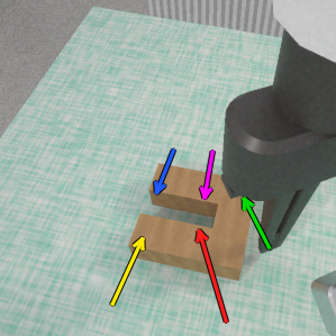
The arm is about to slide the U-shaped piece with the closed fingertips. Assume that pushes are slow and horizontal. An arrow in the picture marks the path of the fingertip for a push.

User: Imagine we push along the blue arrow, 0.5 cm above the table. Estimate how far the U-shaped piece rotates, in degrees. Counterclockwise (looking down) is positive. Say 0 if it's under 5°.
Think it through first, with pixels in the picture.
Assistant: The push goes from (173, 150) to (156, 192).
In the picture, it goes mostly down.
The center of mass is at (200, 219). Projected to the push's height, it's at (200, 224).
The push's line passes left of the center of mass.
Pushing down, left of the center of mass, turns it counterclockwise.
Answer: 15
